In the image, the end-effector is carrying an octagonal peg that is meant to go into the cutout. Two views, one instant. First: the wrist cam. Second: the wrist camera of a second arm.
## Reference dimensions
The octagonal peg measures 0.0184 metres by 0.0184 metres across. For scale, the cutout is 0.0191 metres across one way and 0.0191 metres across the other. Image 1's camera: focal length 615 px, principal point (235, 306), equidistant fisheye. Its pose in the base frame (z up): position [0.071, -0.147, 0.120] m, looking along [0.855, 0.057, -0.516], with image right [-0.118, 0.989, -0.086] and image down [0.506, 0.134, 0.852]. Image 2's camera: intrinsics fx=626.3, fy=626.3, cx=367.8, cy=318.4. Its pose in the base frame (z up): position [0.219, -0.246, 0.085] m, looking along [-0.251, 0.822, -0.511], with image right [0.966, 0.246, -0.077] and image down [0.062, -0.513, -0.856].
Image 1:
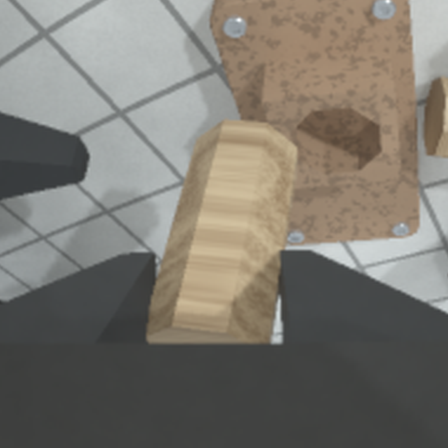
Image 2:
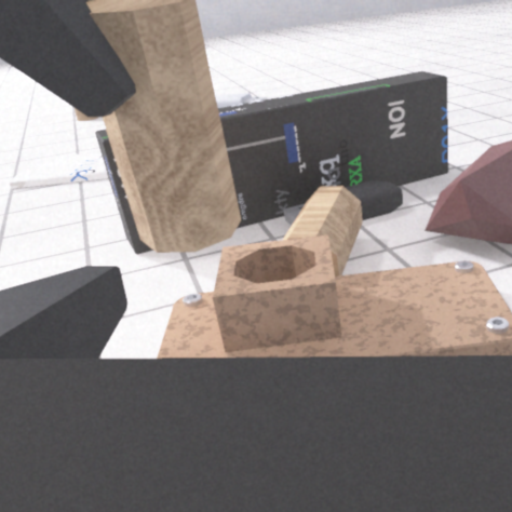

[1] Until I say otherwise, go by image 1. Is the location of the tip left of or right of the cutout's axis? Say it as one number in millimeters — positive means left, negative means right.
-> 17.7

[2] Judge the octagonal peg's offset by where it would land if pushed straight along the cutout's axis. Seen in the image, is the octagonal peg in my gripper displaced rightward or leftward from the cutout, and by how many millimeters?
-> Leftward, 17.7 mm

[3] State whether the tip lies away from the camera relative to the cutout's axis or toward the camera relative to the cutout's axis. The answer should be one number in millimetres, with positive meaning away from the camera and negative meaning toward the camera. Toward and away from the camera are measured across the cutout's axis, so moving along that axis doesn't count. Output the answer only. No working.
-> -10.7

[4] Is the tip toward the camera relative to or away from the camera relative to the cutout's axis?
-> Toward

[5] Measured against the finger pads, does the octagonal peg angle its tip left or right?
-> Right

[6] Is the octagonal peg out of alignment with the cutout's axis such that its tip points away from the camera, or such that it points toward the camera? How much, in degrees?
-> Toward, 1°

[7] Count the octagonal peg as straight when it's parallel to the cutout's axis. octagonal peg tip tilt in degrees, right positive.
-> 4

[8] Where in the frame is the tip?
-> (247, 157)

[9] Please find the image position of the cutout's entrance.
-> (336, 142)

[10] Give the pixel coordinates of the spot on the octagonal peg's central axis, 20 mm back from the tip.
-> (228, 243)

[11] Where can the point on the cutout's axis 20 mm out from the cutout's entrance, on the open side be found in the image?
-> (338, 213)

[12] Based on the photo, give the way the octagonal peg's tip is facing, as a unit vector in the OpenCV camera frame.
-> [0.16, -0.85, 0.50]

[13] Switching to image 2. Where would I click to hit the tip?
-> (191, 229)

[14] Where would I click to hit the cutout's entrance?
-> (275, 263)

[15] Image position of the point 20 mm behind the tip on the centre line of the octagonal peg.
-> (166, 131)

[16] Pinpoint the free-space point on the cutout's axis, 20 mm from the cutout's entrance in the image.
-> (261, 181)

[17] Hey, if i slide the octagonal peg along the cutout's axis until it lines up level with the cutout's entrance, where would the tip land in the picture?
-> (208, 301)

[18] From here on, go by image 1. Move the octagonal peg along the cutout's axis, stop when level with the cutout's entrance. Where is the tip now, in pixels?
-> (253, 101)
